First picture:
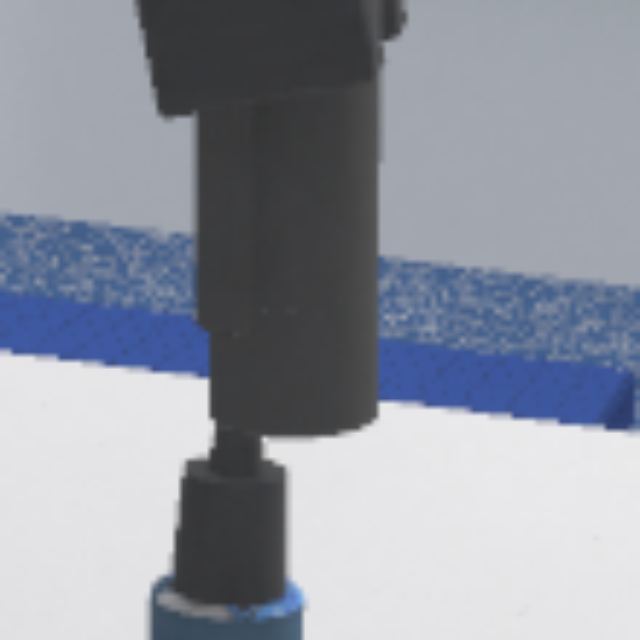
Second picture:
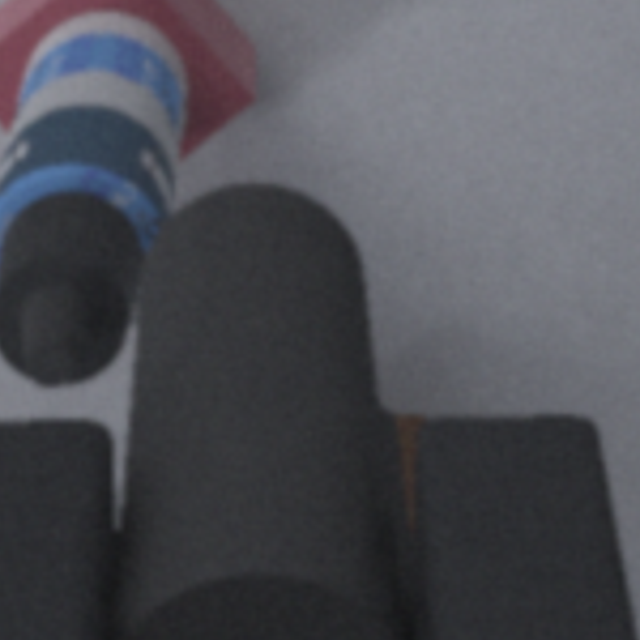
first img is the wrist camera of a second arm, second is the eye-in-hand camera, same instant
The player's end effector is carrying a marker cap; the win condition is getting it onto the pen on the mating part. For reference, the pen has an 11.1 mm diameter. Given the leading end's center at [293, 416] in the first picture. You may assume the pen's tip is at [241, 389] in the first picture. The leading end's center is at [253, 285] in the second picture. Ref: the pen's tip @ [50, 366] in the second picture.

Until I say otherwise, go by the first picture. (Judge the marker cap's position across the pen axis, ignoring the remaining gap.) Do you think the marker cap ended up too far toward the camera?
Yes
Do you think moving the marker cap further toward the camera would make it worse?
Yes
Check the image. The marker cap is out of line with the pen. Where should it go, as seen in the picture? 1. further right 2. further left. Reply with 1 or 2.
2
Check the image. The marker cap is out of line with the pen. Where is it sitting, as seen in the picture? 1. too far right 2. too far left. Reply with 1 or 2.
1
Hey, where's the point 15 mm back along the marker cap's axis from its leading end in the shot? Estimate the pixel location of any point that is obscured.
[294, 252]
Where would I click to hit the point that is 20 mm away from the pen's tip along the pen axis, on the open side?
[255, 180]
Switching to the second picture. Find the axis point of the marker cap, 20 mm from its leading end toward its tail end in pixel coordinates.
[254, 436]
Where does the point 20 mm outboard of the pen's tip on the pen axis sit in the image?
[21, 506]
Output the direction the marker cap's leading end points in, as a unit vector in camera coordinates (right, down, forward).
[-0.02, -0.23, 0.97]
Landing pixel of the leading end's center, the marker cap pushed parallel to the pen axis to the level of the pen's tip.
[253, 275]
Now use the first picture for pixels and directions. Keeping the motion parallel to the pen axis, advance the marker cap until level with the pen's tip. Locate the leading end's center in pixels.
[292, 434]
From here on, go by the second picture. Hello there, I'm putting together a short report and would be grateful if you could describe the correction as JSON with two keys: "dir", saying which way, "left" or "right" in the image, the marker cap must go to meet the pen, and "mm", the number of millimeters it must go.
{"dir": "left", "mm": 13.1}
